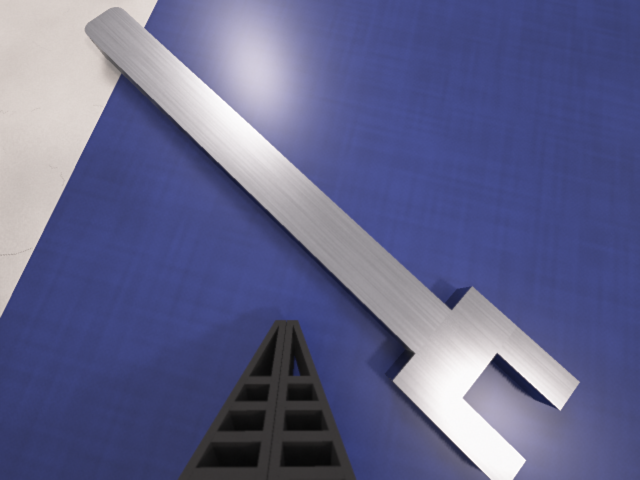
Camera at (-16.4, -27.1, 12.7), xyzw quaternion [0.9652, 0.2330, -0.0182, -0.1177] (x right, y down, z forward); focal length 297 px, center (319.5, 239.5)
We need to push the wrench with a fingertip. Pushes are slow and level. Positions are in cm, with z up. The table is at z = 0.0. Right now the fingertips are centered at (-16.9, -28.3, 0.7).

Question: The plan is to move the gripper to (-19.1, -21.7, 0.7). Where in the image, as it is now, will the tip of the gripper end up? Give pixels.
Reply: (314, 169)

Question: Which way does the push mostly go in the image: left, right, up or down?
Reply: up

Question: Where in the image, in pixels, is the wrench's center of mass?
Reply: (306, 216)

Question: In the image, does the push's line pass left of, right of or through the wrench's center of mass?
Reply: Through it

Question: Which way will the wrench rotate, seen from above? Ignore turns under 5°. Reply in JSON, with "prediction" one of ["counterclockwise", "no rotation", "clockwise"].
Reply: {"prediction": "no rotation"}
